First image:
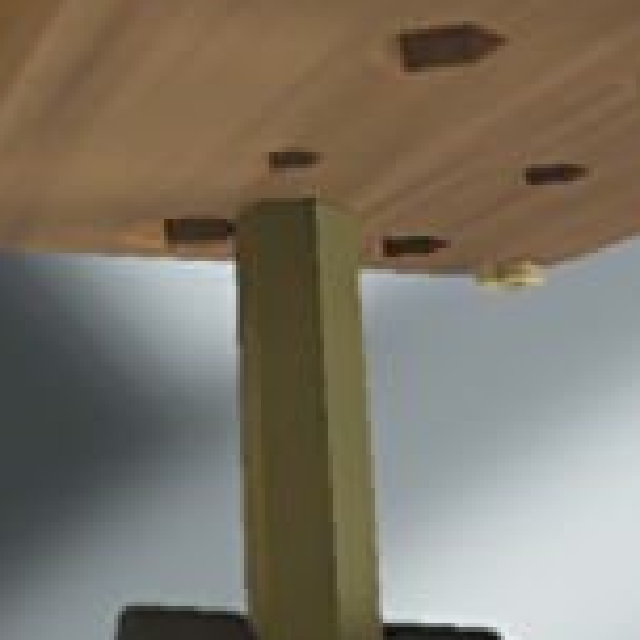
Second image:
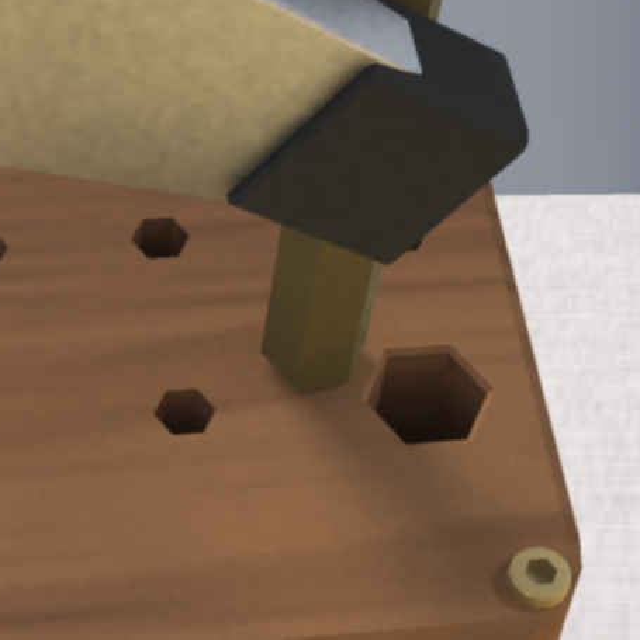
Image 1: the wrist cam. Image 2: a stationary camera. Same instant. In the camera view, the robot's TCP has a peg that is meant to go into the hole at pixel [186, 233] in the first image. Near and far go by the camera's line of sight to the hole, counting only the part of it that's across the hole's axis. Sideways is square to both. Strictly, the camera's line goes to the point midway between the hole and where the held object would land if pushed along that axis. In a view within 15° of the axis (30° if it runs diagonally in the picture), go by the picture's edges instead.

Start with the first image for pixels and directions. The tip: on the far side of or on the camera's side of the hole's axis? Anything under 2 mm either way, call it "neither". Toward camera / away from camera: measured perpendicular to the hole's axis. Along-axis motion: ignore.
Camera's side

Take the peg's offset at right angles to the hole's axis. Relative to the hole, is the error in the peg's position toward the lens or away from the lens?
Toward the lens
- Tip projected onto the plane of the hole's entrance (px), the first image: (291,208)
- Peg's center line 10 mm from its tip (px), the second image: (323,291)

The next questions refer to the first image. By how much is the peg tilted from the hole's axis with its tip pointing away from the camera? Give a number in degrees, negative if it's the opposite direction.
0
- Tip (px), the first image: (292,212)
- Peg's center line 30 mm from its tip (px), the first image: (309,549)

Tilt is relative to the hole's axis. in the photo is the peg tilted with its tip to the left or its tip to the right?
right
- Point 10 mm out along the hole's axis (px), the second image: (440,334)
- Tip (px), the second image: (312,349)
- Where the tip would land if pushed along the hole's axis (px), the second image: (312,352)
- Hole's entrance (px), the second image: (427,394)

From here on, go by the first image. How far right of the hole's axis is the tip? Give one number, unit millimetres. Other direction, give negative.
+9.7

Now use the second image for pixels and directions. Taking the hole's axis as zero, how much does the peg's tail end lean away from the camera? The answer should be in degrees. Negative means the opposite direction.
-2
